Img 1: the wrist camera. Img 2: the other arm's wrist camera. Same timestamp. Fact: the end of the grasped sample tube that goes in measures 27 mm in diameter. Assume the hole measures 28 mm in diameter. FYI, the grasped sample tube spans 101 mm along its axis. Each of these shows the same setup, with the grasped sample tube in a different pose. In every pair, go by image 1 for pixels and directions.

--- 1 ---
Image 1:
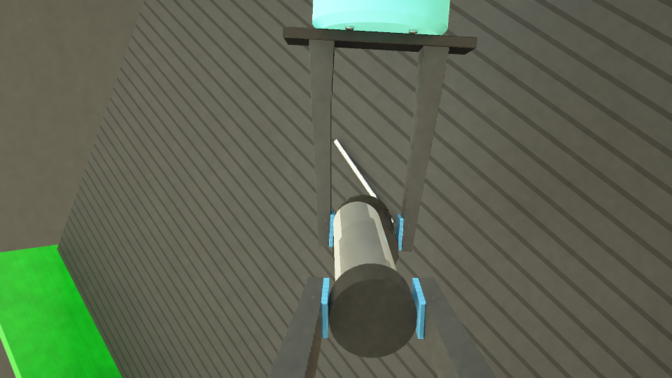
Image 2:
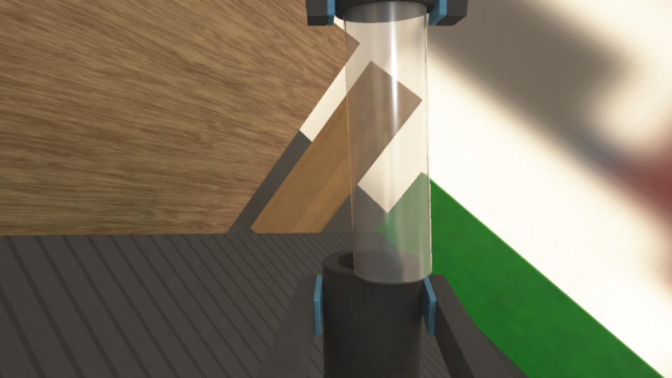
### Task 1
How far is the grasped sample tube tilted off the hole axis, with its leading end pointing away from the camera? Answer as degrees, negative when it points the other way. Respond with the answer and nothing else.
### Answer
0.0

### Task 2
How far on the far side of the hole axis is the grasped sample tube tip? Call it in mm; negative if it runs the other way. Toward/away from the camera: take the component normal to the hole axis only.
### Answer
-18

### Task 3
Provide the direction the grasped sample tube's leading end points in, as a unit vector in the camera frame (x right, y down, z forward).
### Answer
[-0.02, -0.27, 0.96]

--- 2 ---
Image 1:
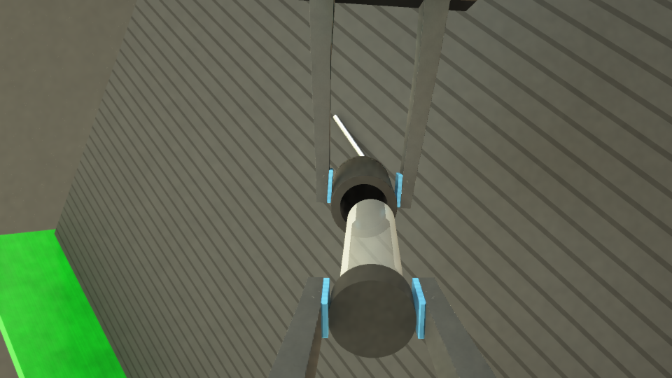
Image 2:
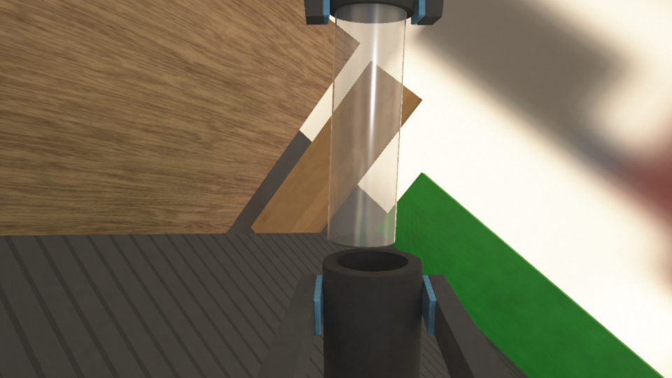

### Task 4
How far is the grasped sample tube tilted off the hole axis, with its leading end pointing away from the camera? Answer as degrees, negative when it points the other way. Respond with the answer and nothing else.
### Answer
-0.6

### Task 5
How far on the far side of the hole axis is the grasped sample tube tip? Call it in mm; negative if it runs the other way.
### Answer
7

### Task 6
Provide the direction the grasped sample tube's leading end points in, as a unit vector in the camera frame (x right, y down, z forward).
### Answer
[0.07, -0.29, 0.95]

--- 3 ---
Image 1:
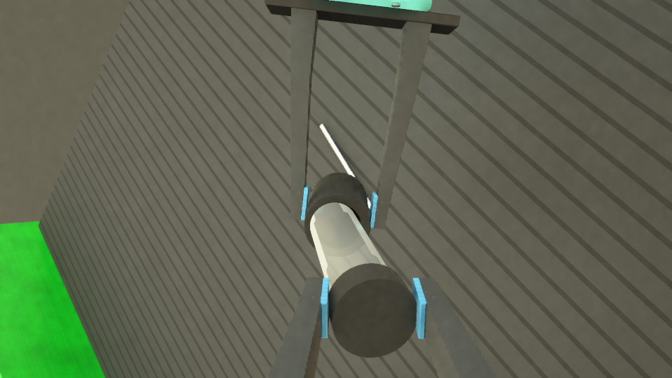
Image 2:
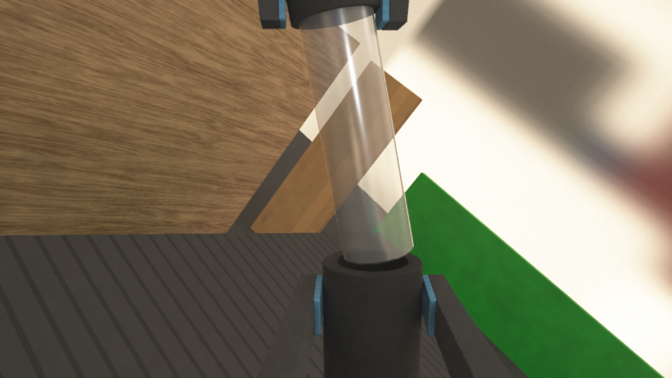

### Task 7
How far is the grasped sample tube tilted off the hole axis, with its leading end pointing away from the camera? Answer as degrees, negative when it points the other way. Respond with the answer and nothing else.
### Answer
1.0

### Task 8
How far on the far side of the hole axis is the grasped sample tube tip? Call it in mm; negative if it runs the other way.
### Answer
-2

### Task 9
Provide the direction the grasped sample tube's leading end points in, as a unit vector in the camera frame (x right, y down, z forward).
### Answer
[-0.16, -0.27, 0.95]
